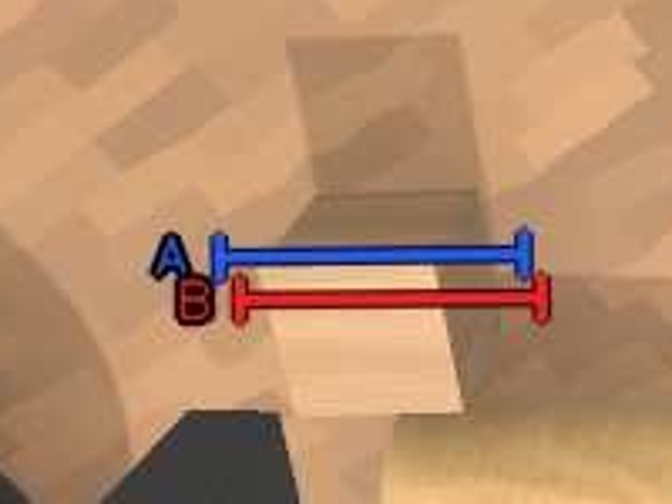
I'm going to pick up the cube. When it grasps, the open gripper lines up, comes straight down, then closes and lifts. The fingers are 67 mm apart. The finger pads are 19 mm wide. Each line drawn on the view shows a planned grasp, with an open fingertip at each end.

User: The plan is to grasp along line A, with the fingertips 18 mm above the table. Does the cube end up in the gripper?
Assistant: Yes
